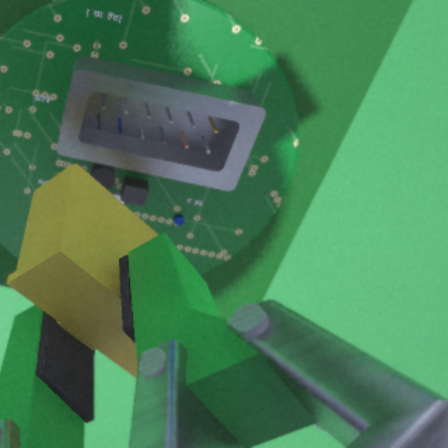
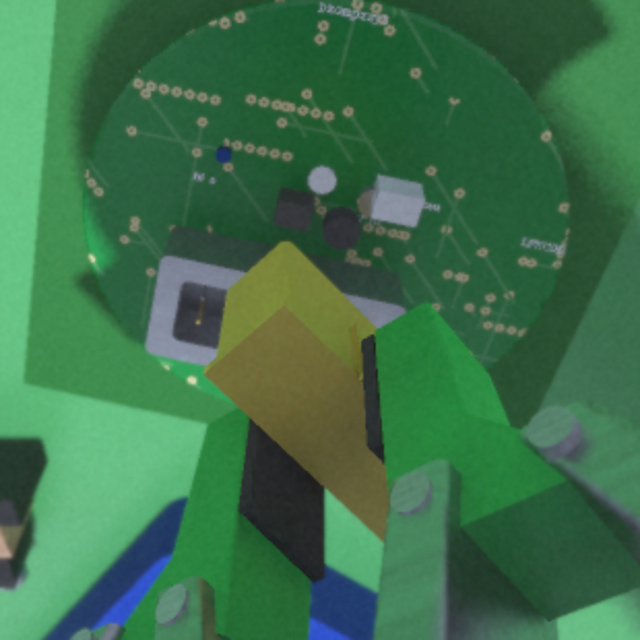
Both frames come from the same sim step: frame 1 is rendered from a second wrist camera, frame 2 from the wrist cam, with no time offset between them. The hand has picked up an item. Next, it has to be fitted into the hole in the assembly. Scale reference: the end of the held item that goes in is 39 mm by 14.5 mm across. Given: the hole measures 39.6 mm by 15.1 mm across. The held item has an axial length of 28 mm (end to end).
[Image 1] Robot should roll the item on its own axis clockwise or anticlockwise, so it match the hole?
anticlockwise
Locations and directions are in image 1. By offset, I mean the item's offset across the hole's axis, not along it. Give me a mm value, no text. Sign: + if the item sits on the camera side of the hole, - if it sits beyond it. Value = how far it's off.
-13
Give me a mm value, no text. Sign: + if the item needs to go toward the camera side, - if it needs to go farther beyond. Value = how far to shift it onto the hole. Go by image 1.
13
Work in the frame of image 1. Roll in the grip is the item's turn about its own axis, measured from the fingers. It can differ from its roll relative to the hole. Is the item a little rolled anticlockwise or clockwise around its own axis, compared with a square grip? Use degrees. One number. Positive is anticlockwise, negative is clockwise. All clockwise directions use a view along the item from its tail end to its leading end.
+6.3
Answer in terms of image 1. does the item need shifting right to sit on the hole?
yes
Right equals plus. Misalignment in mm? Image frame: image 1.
-14 mm
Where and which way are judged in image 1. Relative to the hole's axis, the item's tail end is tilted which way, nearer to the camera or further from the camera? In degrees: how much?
further, 9.7 deg
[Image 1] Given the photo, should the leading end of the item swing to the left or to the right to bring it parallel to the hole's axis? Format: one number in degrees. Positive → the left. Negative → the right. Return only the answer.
+4.3
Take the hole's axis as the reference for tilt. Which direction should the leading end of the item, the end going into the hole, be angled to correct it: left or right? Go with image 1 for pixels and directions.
left
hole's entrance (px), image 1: (157, 132)
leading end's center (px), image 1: (109, 225)
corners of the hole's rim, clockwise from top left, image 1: (90, 90), (241, 122), (221, 172), (77, 141)
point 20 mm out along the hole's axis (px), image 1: (165, 168)
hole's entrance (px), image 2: (271, 330)
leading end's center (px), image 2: (334, 343)
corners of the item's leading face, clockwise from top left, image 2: (223, 292), (286, 236), (443, 393), (379, 442)
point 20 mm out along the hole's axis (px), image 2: (264, 397)
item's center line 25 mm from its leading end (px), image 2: (344, 426)
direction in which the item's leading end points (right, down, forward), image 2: [0.07, -0.28, 0.96]
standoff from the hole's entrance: 22 mm
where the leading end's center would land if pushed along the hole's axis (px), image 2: (334, 271)
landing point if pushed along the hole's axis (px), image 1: (108, 180)
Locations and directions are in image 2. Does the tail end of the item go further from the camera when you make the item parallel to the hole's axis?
yes
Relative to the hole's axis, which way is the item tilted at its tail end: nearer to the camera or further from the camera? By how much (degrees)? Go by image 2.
nearer, 10.3 deg
